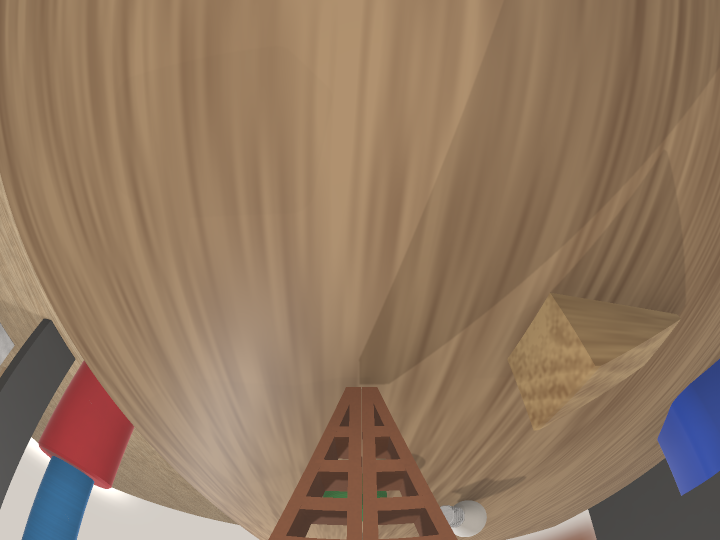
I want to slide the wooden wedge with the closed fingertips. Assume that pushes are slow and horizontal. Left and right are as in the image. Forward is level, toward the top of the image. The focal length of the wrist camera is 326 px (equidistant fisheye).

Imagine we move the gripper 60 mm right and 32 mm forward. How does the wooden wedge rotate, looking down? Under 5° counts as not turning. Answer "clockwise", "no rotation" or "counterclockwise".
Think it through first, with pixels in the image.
The push goes from (361, 398) to (563, 322).
In the image, it goes mostly right.
The center of mass is at (602, 353). Projected to the push's height, it's at (596, 344).
The push's line passes above the center of mass.
Pushing right, above the center of mass, turns it clockwise.
Answer: clockwise

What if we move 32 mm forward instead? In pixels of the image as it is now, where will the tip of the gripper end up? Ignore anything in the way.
(362, 329)
